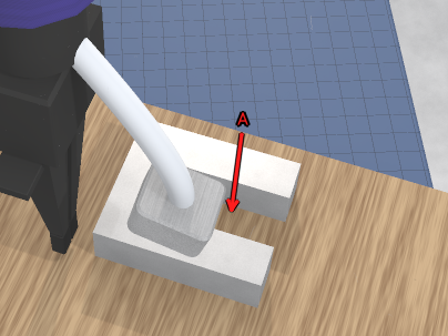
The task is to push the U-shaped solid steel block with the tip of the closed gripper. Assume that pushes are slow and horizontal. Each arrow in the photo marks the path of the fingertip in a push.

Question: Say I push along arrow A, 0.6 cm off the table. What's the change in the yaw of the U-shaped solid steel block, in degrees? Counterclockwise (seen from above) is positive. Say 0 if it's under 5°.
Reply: -22

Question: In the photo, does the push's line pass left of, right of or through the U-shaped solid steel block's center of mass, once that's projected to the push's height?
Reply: Right of it

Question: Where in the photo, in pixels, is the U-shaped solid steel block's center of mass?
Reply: (189, 206)
